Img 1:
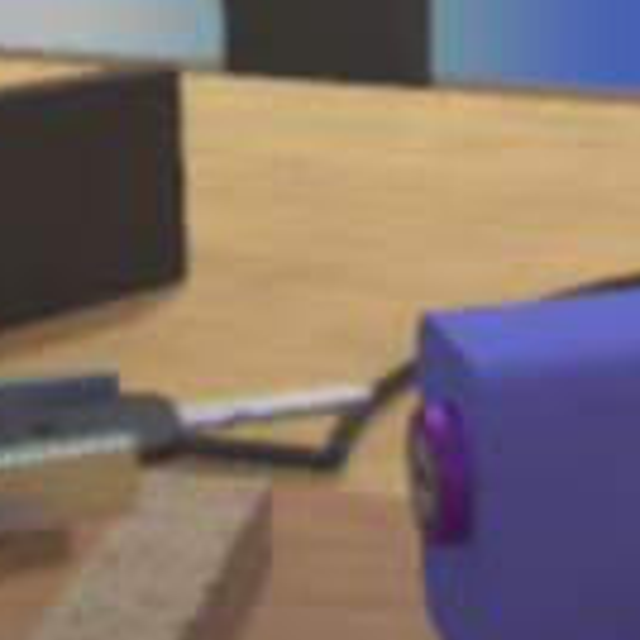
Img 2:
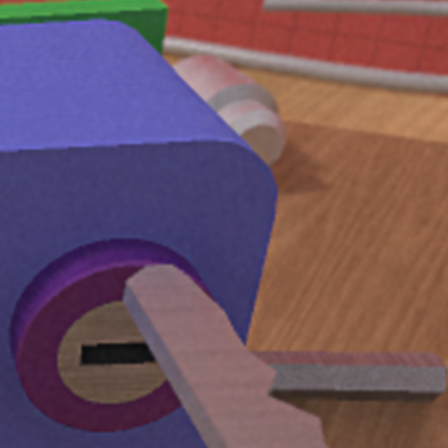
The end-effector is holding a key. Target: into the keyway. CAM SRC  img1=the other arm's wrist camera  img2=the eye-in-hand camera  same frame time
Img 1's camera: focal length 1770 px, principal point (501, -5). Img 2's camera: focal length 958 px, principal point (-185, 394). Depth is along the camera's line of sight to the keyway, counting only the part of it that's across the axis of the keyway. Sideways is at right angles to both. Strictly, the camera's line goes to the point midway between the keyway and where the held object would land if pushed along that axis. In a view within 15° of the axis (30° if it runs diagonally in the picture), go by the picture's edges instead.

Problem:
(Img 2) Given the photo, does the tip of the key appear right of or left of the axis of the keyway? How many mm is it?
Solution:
7.1 mm right
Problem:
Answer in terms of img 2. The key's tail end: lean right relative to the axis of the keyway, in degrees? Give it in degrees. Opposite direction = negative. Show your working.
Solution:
Leading end at (157, 275)
20 mm back along its center line: (233, 387)
If it were straight, that would be at (223, 388)
The difference has a component of 9.0 px right
At about 12.82 px/mm, that's 9.0 / 12.82 = 0.7 mm
Its tail end leans asin(0.7 / 20) = 2° that way, so its leading end points left
Answer: 2
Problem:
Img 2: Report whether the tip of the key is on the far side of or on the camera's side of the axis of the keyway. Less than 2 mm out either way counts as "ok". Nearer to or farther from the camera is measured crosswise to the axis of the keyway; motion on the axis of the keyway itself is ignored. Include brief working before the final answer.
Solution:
Img 2: leading end at (157, 275), keyway at (119, 353)
Img 1: leading end at (370, 397), keyway at (422, 476)
Let g be the gap along the axis, d the offset away from img 2's camera, and s the offset to the right in img 2
s ≈ 7.1 mm
In img 2 it looks -5.7 mm out along the axis: 0.59 g + 0.81 d - 0.04 s = -5.7
In img 1 it looks 7.4 mm out along the axis: 0.97 g - 0.03 d - 0.22 s = 7.4
Solving: g = 8.8 mm, d = -13.1 mm
Answer: Camera's side
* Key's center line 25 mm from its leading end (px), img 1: (224, 416)
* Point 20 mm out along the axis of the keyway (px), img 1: (308, 491)
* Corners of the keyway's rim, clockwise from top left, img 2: (81, 344), (160, 340), (156, 362), (79, 365)
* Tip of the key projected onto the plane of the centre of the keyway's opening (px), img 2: (135, 236)
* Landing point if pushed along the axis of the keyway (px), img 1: (420, 391)
